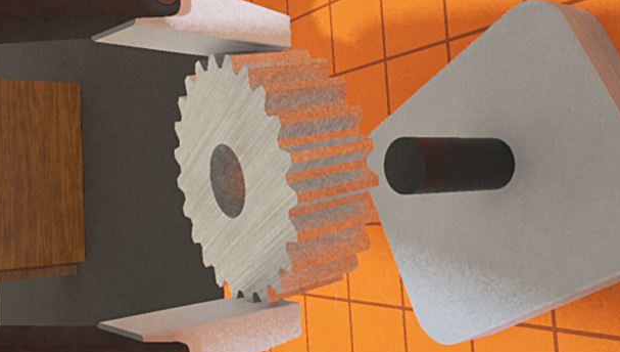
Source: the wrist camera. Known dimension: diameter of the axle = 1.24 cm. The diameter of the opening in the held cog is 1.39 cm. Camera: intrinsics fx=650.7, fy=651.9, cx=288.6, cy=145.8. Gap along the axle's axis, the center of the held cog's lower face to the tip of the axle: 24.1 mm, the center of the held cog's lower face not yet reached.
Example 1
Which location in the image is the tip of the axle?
(403, 165)
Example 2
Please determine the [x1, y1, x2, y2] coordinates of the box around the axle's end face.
[383, 136, 425, 195]
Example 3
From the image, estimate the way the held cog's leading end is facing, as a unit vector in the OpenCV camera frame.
[0.83, -0.14, 0.53]
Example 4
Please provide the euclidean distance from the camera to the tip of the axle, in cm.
14.1 cm
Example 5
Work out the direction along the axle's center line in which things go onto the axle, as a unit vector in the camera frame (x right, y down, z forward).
[0.82, 0.00, 0.57]
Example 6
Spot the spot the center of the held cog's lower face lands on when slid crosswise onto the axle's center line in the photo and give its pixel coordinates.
(313, 168)
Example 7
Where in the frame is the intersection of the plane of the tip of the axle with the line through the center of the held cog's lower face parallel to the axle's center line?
(390, 164)
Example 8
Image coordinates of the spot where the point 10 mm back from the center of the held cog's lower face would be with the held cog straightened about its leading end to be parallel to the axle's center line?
(257, 167)
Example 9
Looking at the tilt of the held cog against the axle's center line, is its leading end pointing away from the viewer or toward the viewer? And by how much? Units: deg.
2° toward
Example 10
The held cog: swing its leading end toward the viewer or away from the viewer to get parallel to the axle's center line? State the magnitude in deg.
2° away
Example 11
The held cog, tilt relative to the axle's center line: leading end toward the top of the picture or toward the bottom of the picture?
Up
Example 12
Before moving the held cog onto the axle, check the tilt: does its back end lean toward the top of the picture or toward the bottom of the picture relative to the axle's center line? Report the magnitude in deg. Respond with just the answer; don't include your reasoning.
8° down
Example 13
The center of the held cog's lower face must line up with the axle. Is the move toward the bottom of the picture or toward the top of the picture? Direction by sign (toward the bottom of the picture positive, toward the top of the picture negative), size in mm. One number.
0.3
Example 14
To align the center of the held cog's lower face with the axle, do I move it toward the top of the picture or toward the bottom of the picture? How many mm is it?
0.3 mm down
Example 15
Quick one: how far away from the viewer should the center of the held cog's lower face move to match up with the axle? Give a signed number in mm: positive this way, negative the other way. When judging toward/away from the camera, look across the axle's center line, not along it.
-4.0
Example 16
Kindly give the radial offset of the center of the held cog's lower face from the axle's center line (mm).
4.0
